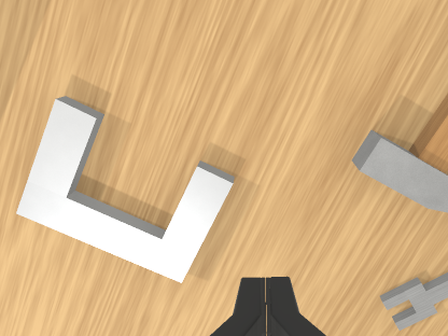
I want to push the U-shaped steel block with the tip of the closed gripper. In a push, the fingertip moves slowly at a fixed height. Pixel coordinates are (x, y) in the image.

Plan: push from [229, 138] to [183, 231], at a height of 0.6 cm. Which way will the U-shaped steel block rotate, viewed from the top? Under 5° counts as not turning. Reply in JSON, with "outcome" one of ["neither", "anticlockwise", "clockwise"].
{"outcome": "clockwise"}
